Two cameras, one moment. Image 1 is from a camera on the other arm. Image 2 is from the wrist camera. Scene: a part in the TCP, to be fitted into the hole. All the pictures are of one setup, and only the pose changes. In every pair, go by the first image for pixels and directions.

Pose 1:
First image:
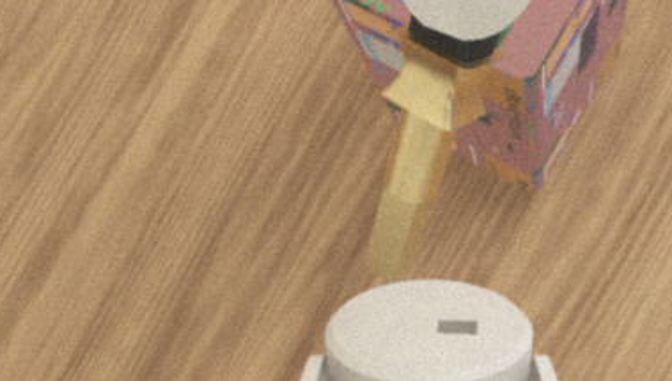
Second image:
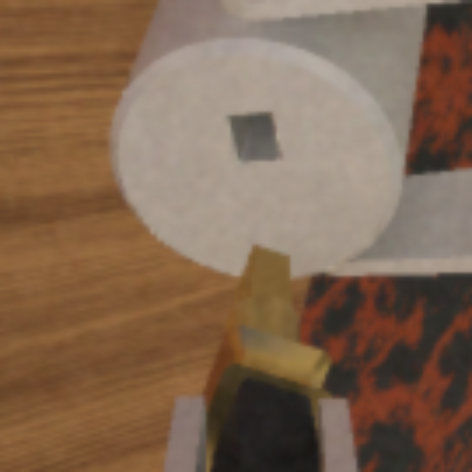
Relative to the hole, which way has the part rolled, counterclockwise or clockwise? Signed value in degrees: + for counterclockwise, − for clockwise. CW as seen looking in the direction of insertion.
-29

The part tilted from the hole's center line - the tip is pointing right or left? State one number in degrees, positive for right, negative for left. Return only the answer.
-15

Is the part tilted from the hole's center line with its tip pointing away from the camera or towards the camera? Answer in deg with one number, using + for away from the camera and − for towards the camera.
13

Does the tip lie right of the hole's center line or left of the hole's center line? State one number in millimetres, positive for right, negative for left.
-12.9

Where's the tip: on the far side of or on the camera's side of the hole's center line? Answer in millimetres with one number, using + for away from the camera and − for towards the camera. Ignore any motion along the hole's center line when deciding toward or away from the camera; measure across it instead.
0.6

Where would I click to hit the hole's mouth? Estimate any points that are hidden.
(457, 325)

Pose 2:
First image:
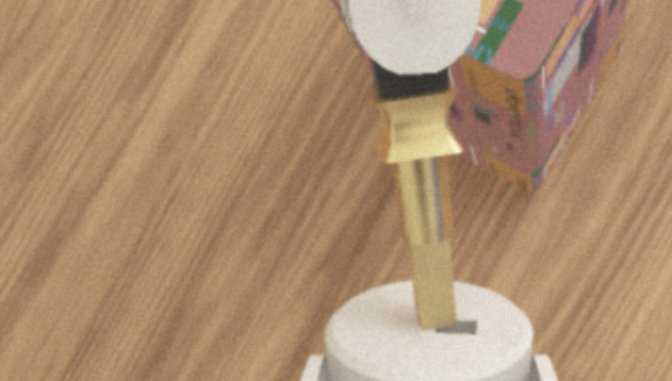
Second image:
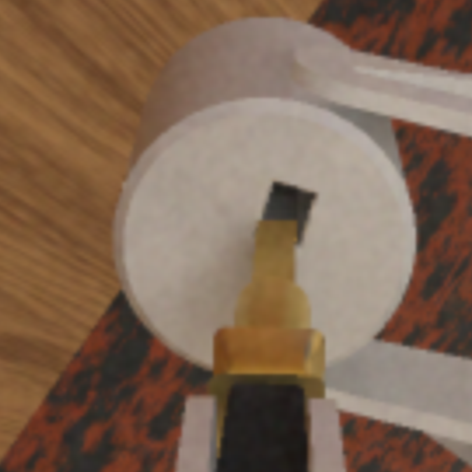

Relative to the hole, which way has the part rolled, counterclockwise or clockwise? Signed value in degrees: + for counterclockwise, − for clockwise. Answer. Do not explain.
16

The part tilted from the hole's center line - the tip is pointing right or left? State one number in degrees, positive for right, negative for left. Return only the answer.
5

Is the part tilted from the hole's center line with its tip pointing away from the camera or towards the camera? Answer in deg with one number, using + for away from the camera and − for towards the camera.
0

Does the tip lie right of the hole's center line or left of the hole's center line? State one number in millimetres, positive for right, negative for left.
-3.8

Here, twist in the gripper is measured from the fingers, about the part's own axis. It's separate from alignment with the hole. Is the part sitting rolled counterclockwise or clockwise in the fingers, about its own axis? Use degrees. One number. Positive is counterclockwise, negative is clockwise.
0

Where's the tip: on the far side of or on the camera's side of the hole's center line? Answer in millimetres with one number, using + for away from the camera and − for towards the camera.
0.3

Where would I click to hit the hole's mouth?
(457, 325)

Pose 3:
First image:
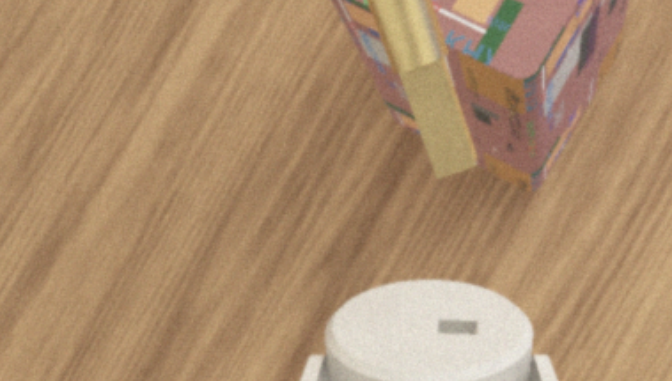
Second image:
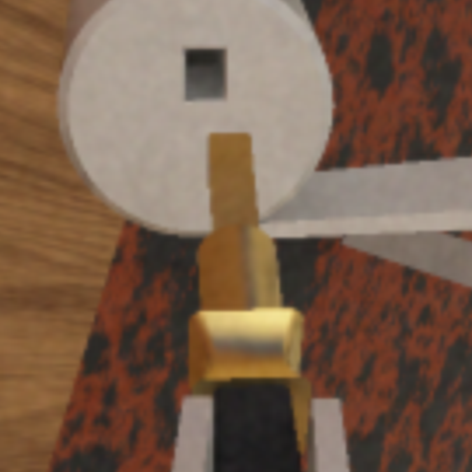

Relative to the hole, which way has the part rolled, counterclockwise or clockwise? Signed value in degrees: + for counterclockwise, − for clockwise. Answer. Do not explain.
-1

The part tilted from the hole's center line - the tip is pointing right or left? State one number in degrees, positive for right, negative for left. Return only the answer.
20

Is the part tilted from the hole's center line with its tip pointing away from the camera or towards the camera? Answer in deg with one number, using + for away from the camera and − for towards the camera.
-1

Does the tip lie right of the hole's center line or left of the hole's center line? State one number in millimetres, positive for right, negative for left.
-0.3

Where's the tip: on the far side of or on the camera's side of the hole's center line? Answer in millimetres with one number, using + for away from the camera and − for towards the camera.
-1.4

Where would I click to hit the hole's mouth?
(457, 325)
